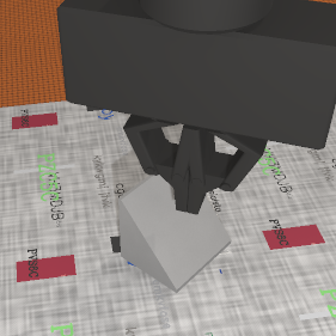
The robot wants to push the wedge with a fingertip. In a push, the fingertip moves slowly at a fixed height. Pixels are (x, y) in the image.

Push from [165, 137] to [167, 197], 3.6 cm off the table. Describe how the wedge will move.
It slides, and turns clockwise by about 25° (seen from above).
